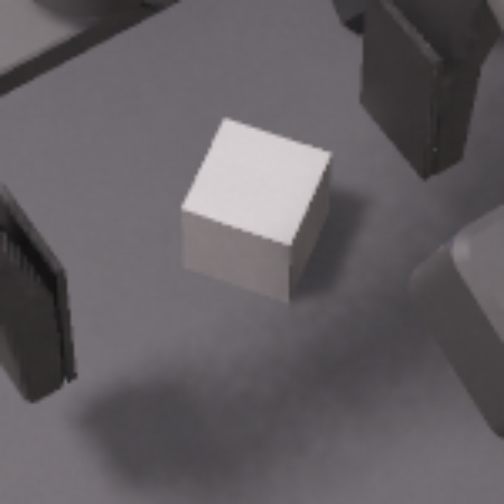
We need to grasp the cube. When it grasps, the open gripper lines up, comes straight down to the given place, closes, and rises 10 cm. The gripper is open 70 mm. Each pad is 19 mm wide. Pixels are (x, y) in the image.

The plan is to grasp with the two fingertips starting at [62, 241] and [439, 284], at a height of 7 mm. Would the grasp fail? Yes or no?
No
